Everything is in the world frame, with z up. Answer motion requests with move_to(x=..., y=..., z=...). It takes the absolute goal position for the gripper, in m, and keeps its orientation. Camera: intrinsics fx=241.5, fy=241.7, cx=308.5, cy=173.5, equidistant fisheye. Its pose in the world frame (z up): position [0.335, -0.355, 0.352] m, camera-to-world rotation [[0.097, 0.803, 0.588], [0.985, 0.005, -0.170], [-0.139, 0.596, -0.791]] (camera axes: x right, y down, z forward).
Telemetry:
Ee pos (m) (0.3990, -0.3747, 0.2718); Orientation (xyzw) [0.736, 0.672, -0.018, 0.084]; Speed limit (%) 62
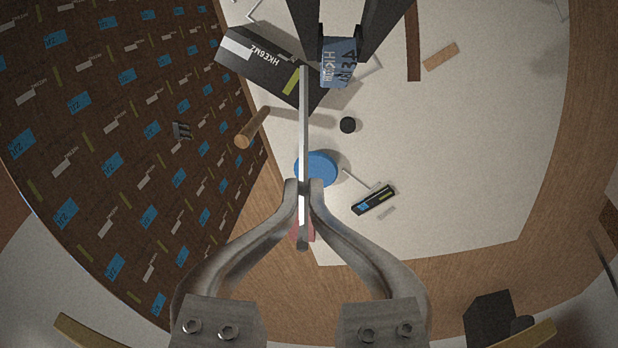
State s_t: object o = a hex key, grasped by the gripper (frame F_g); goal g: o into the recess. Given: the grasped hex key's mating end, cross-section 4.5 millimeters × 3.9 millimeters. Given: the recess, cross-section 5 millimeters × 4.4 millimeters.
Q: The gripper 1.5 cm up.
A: move_to(x=0.3990, y=-0.3747, z=0.2868)

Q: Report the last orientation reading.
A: [0.736, 0.672, -0.018, 0.084]
